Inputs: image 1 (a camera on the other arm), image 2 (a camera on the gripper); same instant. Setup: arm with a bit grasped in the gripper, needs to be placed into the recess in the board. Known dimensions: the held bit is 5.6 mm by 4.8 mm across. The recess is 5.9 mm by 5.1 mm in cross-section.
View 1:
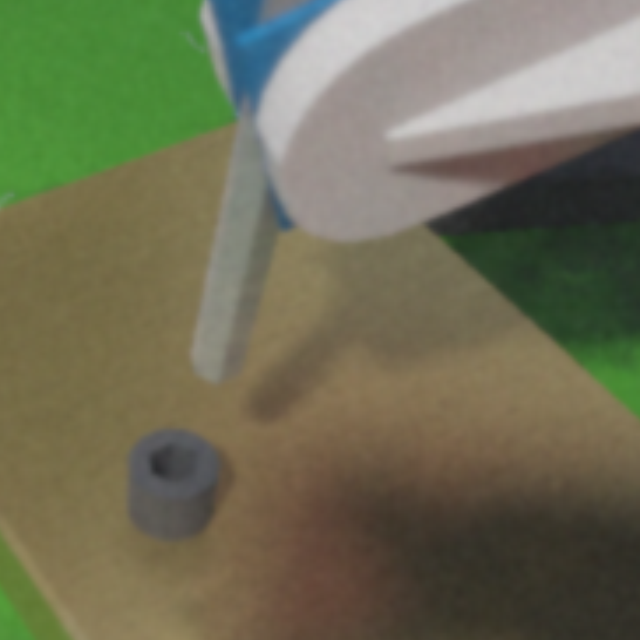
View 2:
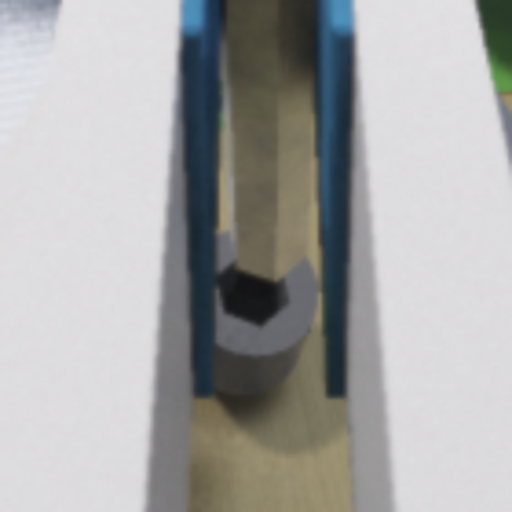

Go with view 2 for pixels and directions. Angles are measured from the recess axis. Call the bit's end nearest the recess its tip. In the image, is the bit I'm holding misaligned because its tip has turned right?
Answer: Yes
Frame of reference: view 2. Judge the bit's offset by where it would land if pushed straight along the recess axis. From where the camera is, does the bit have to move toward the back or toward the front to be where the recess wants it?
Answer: back
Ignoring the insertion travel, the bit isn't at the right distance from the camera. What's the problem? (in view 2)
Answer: It's too close to the camera.
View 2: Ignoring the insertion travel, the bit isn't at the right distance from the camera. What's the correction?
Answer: Move it farther from the camera.
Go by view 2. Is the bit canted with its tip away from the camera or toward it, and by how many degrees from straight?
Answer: Tip away from the camera, 3°
